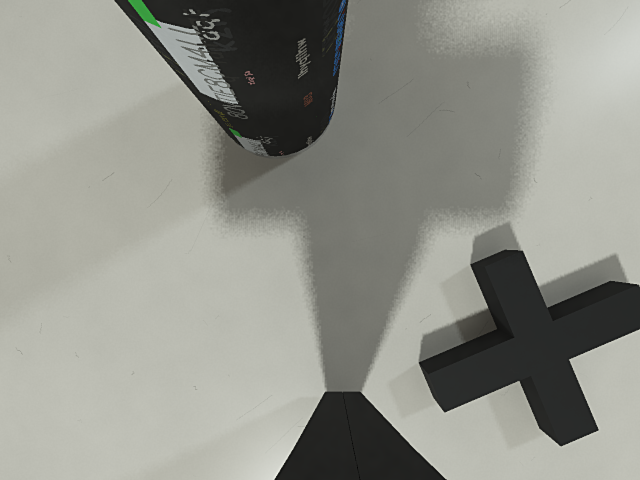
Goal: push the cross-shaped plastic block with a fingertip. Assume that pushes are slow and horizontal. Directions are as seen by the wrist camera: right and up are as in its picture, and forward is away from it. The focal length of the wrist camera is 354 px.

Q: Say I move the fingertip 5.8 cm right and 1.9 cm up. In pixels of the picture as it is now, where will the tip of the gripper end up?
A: (479, 363)

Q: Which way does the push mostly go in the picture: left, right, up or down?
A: right

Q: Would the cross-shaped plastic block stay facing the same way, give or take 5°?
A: Yes
